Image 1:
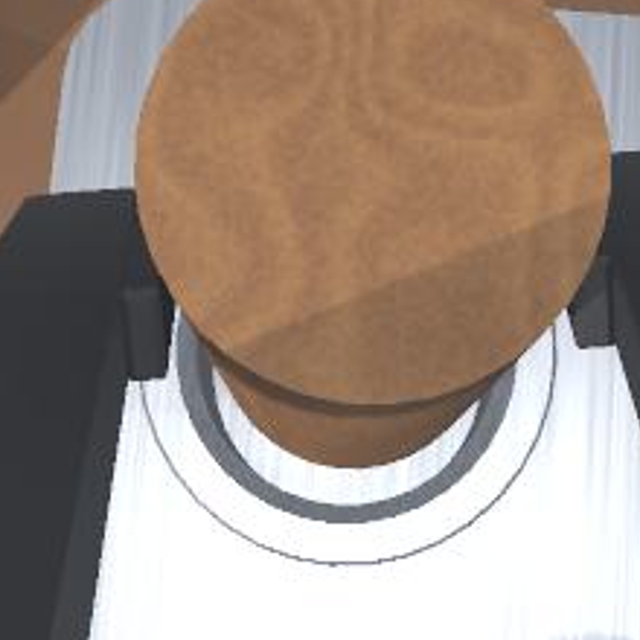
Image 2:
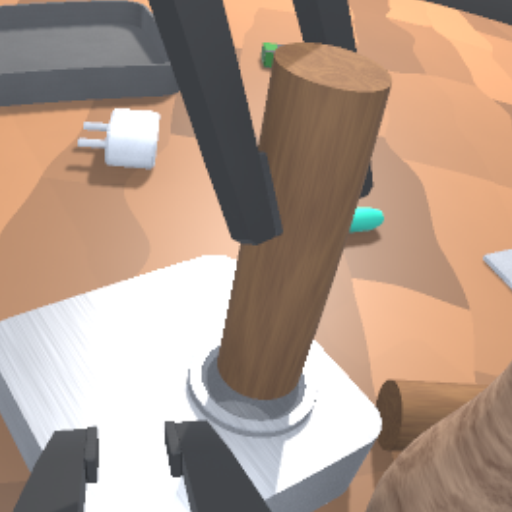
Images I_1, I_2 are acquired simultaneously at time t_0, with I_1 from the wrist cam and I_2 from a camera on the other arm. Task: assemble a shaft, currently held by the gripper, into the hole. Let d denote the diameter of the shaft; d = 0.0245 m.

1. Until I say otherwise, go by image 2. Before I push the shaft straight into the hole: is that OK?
Yes. It's lined up and straight, so guide it straight in.
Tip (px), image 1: (352, 329)
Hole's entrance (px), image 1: (346, 346)
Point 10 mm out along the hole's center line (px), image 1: (346, 337)
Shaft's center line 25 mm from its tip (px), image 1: (355, 299)
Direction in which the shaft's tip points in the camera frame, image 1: [-0.01, 0.29, 0.96]
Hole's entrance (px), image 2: (254, 377)
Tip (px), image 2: (259, 366)
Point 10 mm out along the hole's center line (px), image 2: (260, 354)
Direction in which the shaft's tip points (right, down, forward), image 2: [-0.04, 0.68, 0.73]
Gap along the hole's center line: 6.3 mm
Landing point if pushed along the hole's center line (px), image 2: (254, 380)
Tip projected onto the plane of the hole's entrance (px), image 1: (352, 335)
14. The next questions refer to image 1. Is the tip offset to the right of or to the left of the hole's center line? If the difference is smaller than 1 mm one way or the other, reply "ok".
ok
